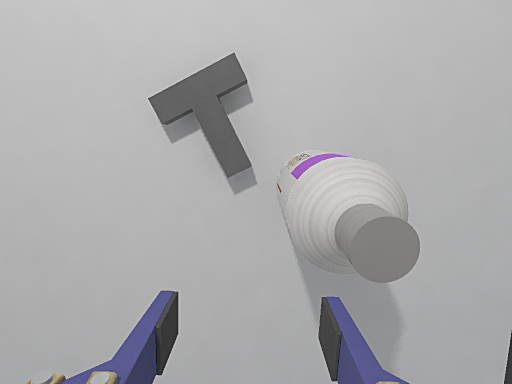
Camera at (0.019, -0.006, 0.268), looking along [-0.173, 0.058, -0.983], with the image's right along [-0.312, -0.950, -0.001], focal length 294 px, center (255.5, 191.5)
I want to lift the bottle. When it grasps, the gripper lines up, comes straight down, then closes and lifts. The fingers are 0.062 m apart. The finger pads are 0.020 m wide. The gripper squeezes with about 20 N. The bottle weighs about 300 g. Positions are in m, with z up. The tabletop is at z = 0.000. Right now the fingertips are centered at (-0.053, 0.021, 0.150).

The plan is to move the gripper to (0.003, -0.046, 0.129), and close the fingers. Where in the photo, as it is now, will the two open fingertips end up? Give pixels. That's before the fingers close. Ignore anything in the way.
(283, 140) and (416, 145)

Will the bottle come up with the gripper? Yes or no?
No

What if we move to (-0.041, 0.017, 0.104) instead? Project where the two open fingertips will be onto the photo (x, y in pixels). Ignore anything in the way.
(198, 246) and (303, 250)

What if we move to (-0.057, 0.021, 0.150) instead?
(182, 320) and (322, 325)
